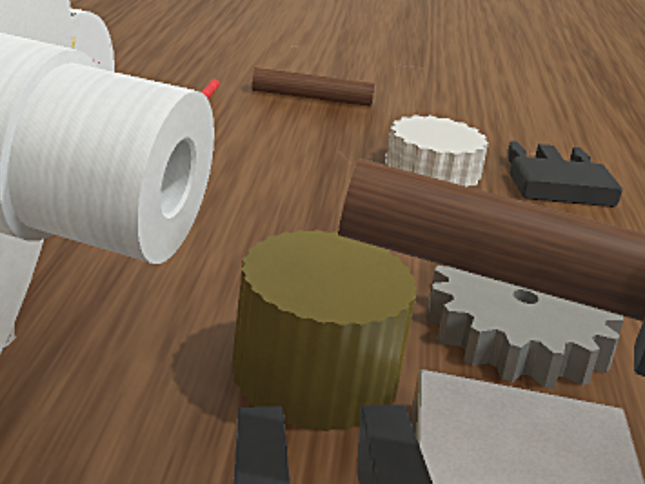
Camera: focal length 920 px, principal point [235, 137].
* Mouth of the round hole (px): [178, 177]
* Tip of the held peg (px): [349, 196]
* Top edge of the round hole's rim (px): [188, 141]
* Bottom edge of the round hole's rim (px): [169, 214]
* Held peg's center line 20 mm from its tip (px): [505, 239]
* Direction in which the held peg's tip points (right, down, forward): [-0.95, -0.25, 0.20]
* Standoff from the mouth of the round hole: 25.1 mm
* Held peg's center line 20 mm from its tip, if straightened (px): [507, 236]
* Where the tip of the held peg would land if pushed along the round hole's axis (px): [172, 152]

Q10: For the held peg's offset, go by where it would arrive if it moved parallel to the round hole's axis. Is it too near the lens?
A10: Yes

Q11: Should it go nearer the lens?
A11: No

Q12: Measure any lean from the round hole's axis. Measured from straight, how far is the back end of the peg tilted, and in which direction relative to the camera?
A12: 6.3°, away from the camera

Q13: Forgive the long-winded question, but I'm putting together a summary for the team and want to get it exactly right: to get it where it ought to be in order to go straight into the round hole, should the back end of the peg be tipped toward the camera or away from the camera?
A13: Toward

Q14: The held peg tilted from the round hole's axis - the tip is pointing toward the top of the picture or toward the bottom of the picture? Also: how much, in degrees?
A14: 1.1° up

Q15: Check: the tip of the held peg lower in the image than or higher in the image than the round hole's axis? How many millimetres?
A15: 3.2 mm higher

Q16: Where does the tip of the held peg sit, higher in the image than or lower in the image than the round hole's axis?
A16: Higher
